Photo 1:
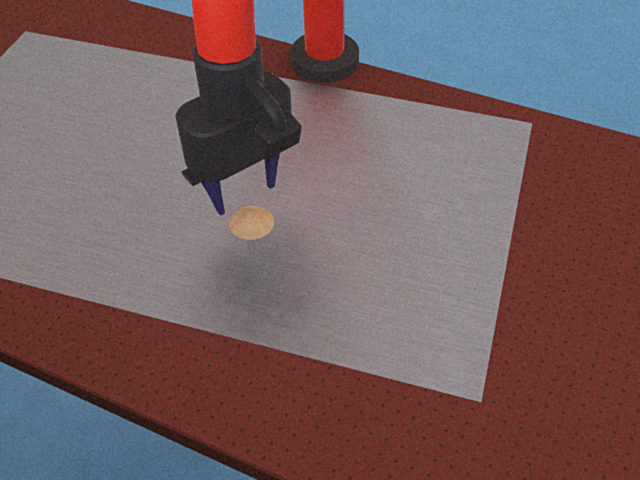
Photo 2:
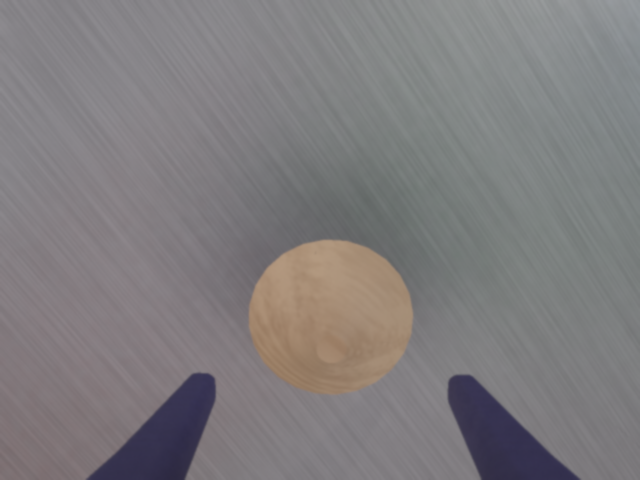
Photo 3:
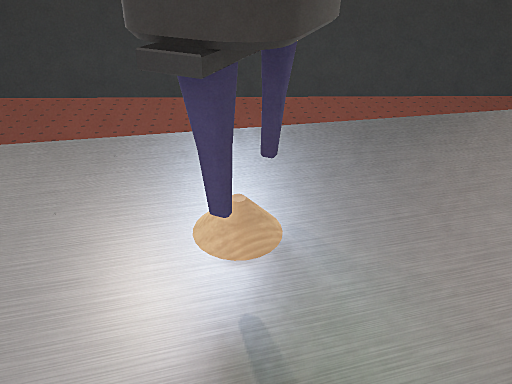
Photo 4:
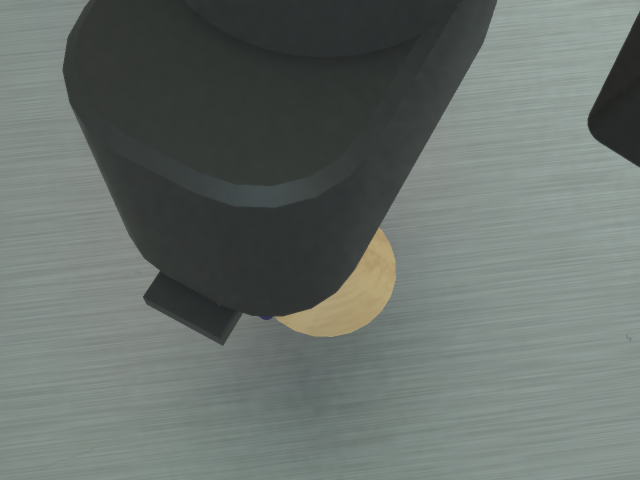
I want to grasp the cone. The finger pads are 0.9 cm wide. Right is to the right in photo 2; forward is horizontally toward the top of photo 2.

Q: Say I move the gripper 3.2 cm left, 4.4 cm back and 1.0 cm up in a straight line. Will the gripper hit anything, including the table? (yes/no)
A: no
